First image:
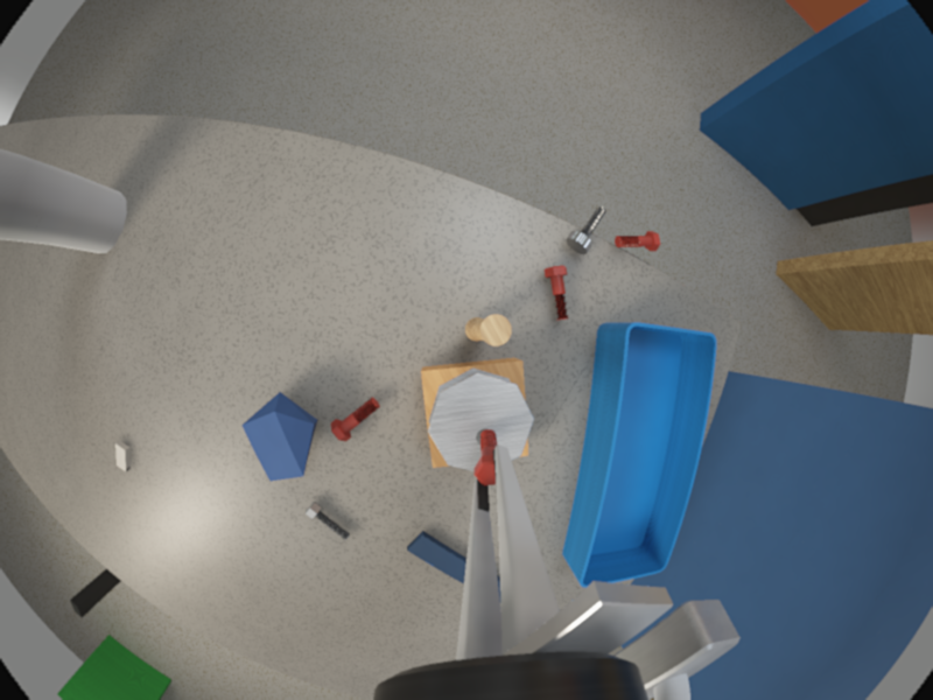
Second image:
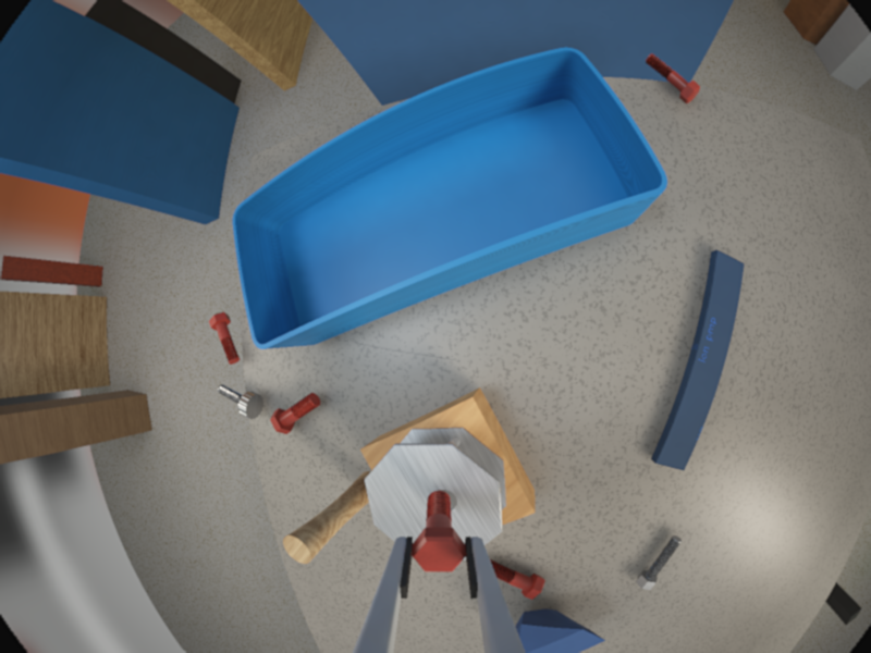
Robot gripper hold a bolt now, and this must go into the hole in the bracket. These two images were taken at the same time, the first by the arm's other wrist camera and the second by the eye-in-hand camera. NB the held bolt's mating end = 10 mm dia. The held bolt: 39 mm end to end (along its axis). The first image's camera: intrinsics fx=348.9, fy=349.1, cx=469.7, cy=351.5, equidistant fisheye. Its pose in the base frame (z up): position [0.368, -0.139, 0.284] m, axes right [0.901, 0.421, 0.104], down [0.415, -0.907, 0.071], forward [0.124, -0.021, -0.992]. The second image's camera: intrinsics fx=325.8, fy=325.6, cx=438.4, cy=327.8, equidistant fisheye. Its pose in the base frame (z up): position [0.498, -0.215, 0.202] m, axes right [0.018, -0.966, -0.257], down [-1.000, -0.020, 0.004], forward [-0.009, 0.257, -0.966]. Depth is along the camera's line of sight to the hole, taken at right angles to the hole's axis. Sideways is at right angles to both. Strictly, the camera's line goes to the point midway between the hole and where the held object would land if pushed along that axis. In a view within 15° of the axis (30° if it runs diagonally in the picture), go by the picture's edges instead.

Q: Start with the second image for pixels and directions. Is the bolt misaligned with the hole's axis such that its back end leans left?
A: No
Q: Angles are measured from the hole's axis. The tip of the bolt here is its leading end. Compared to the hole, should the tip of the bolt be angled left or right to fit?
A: Right.
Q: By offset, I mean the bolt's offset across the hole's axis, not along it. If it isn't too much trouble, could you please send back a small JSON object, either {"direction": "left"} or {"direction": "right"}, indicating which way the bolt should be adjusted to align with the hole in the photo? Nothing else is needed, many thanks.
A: {"direction": "right"}
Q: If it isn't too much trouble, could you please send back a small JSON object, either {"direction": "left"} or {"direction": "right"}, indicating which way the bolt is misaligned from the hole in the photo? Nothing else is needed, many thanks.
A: {"direction": "left"}
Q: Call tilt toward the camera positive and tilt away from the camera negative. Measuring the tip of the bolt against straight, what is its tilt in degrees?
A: -6°
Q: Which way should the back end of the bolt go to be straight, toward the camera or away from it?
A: Away from the camera, by 6°.
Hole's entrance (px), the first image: (485, 437)
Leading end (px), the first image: (488, 435)
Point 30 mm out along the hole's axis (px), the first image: (493, 454)
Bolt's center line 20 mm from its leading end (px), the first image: (489, 454)
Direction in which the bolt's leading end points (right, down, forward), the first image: [0.00, -0.31, 0.95]
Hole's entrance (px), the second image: (444, 500)
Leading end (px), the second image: (438, 499)
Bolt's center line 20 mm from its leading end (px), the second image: (438, 525)
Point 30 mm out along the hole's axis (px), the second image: (423, 540)
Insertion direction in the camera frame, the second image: [0.26, 0.00, 0.97]
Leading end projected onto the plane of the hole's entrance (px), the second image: (439, 498)
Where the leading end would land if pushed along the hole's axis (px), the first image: (487, 434)
